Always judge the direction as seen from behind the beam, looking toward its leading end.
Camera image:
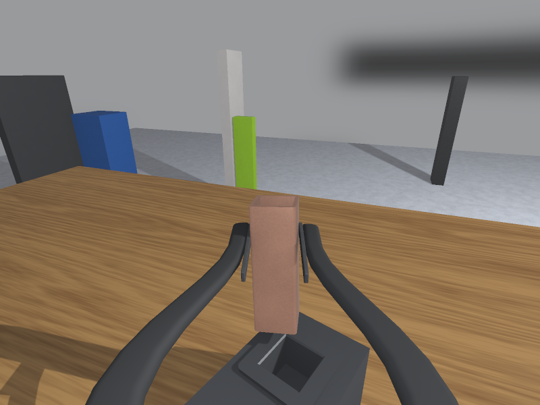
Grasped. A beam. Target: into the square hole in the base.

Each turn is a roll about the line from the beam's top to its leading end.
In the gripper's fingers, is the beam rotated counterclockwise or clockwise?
Clockwise
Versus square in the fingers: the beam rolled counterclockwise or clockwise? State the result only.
Clockwise
